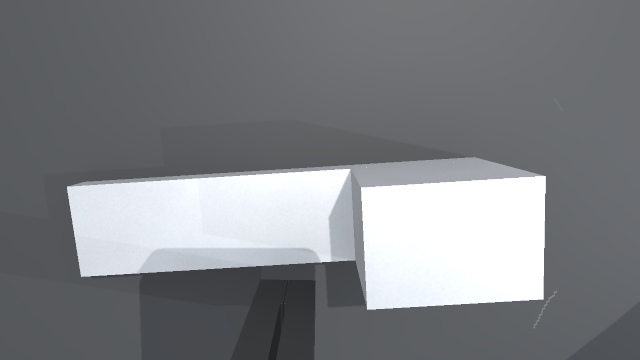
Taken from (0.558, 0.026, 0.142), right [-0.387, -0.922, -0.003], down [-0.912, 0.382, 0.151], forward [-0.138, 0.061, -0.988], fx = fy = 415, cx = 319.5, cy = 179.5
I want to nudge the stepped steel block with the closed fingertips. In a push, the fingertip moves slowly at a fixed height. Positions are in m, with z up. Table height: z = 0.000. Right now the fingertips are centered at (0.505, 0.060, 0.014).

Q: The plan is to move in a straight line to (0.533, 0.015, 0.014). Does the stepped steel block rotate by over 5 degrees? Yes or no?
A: No
